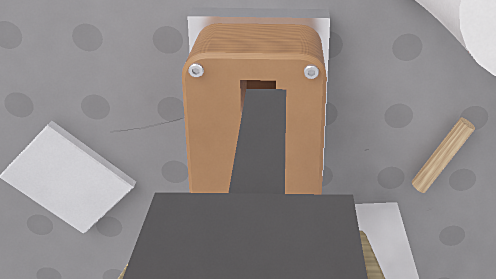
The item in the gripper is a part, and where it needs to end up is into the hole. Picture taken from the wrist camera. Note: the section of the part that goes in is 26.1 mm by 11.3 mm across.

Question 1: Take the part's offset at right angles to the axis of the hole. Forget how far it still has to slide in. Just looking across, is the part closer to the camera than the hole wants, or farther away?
closer
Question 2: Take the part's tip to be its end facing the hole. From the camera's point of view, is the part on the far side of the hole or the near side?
The near side
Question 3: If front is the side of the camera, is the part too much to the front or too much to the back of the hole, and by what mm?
Too much to the front, 11 mm.
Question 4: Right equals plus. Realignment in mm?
-3 mm
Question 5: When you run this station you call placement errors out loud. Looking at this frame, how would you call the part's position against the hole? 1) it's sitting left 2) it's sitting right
2
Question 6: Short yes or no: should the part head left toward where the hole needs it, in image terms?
Yes
